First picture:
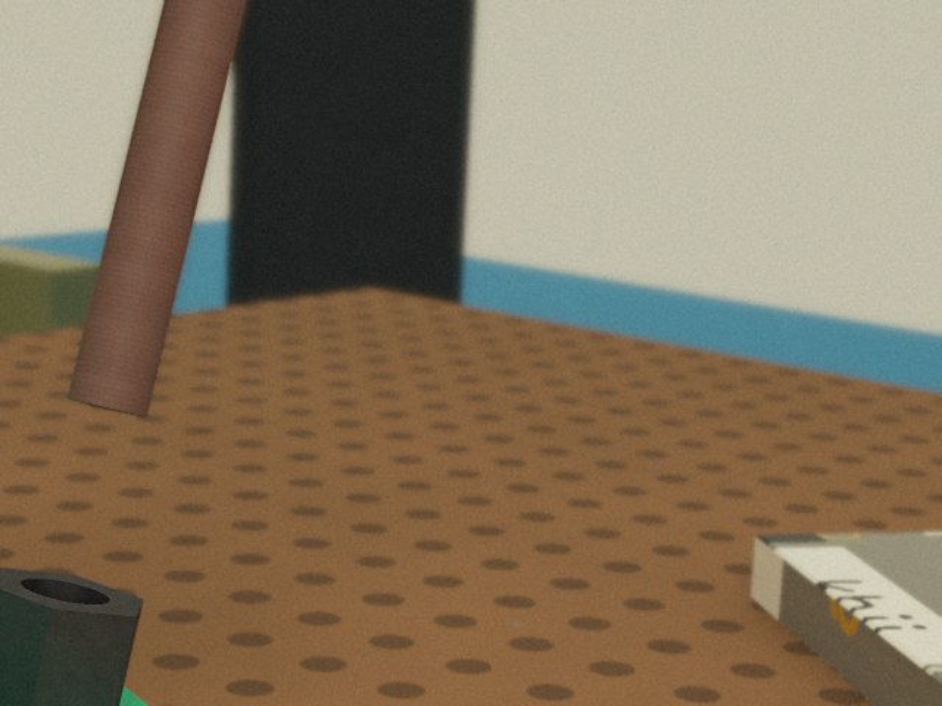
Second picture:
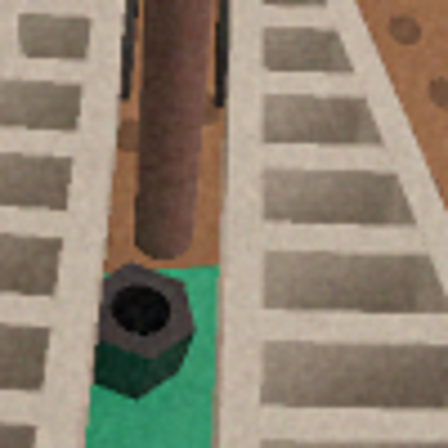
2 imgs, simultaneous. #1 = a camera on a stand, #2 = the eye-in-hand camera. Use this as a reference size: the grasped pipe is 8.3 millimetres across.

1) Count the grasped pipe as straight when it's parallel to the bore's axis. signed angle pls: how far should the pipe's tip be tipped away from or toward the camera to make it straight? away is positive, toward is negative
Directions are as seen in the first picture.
+8°
